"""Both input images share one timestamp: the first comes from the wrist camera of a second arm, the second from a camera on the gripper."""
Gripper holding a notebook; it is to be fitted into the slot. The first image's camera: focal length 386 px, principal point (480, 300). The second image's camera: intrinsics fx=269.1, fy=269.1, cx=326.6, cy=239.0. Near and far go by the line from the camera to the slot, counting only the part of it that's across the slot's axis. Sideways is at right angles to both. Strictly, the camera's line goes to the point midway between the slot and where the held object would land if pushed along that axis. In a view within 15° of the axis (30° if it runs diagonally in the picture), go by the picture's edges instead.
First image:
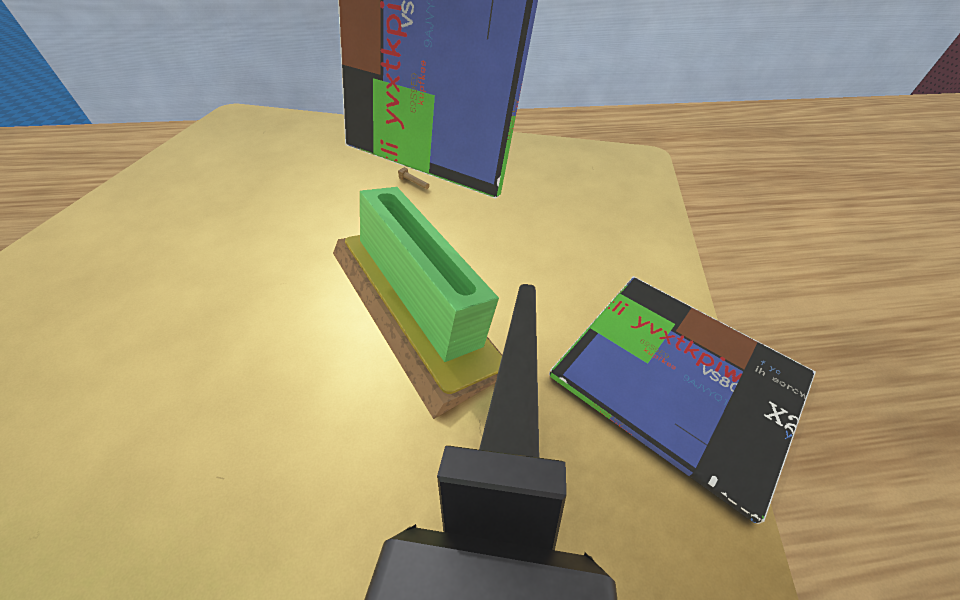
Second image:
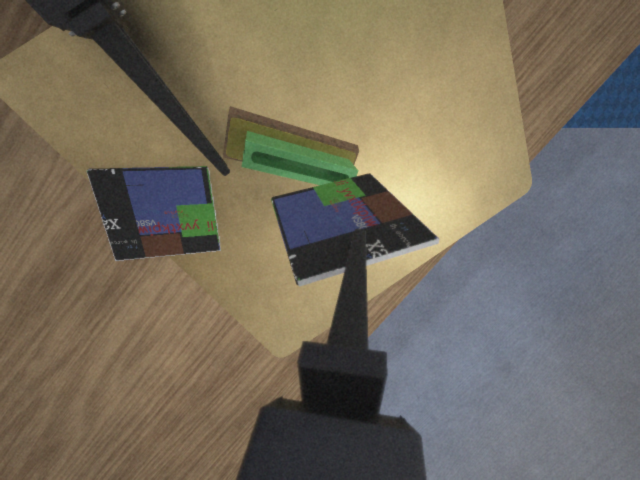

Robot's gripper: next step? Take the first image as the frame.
Tilt the notebook's tail end 2° right and 6° toward the camera, pivoting on its leading end. Roll it 26° clockwise, as seen from its tail end. Shift the notebook 5.2 mm right and 12.2 mm toward the camera. Then slide it straight in.

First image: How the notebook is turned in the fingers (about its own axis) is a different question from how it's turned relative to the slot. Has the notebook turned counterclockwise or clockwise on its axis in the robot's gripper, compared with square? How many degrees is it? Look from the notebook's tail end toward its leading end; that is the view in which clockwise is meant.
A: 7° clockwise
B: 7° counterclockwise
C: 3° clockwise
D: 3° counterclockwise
B
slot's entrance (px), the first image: (421, 237)
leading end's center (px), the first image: (418, 169)
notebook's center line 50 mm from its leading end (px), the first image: (425, 46)
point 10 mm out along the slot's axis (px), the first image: (423, 220)
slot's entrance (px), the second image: (303, 169)
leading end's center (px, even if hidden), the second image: (322, 187)
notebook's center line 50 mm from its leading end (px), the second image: (342, 217)
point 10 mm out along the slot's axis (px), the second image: (304, 173)
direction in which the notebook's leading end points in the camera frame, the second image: [-0.30, -0.58, 0.75]
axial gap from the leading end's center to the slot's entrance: 30.3 mm
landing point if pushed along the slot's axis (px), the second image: (316, 174)
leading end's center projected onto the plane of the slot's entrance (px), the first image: (412, 223)
